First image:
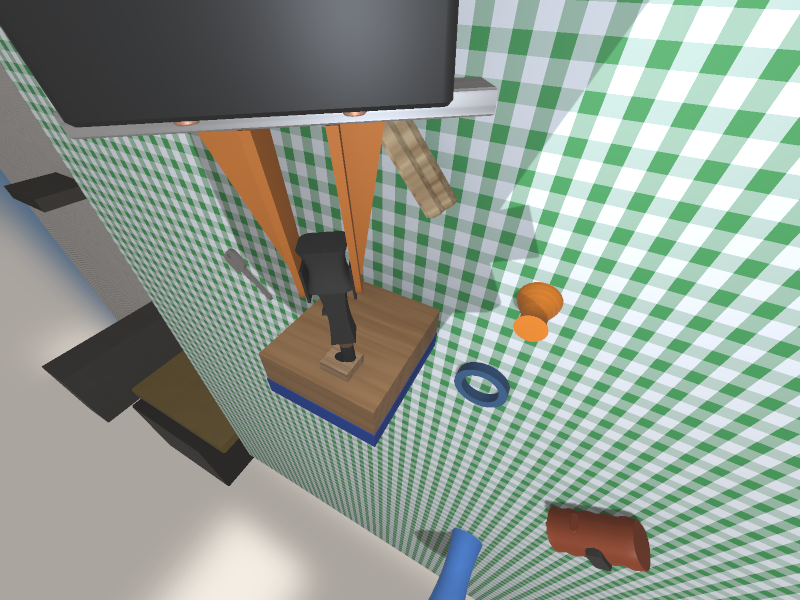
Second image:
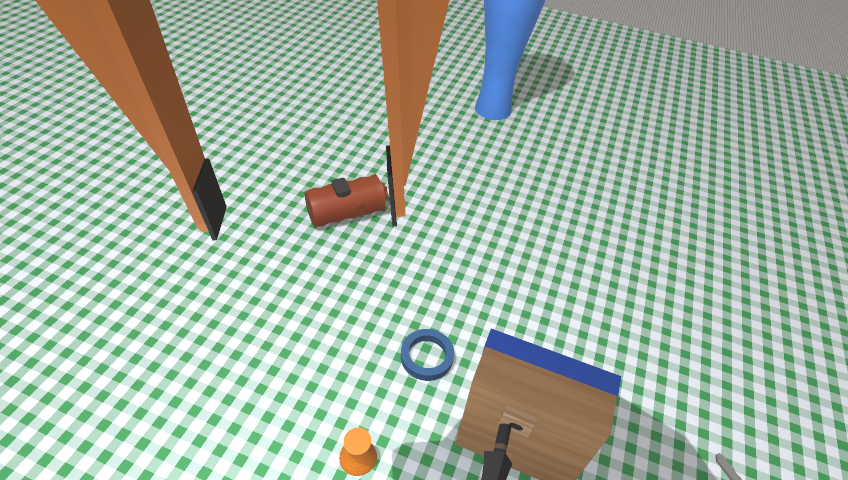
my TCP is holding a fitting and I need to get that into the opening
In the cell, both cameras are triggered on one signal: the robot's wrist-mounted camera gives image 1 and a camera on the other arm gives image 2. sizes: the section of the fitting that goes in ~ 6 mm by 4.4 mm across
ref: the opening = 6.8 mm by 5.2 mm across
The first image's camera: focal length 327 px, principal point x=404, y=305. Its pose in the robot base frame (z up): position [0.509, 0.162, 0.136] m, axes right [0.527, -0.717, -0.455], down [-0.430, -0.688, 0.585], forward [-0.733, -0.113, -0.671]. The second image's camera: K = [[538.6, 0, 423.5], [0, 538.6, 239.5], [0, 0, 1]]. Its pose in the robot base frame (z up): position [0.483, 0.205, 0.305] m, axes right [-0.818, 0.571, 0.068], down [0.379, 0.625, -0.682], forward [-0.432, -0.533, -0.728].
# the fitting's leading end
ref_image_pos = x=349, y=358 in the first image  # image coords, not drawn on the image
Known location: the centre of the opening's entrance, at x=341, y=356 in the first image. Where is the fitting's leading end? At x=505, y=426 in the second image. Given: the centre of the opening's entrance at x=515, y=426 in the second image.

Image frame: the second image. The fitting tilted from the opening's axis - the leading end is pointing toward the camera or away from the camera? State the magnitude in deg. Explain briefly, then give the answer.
If it were straight, the fitting would be seen about 63° from end-on
It's seen about 61° from end-on
Its tail end leans 63 - 61 = 2° toward the camera, so its leading end points away from the camera
Final answer: Away, 2 degrees
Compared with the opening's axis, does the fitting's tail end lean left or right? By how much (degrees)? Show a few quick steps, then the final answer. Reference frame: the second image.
Leading end at x=505, y=426
20 mm back along its center line: x=496, y=465
If it were straight, that would be at x=493, y=465
The difference has a component of 3.2 px right
At about 2.29 px/mm, that's 3.2 / 2.29 = 1.4 mm
Its tail end leans asin(1.4 / 20) = 4° that way, so its leading end points left
Final answer: Right, 4 degrees
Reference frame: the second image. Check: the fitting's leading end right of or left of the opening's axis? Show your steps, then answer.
Leading end at x=505, y=426, opening at x=515, y=426
Gap along the axis ≈ 1.9 mm
Pushed straight in, it lands at x=506, y=422
Its miss has a component of 10.2 px left
Scale that way ≈ 2.16 px/mm
Offset = 10.2 / 2.16 = 4.7 mm
Final answer: Left
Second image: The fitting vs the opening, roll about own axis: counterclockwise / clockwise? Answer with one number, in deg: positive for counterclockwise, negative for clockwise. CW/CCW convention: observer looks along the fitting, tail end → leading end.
32
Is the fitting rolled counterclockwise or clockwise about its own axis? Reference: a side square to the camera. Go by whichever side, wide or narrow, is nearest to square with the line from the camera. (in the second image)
Counterclockwise
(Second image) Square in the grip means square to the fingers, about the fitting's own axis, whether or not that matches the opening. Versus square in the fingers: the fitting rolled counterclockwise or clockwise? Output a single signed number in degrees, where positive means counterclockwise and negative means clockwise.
0
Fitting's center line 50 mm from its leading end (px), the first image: x=329, y=271
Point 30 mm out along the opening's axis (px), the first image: x=335, y=310
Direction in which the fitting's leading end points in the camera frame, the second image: [0.31, -0.65, 0.70]
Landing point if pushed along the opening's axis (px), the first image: x=349, y=361
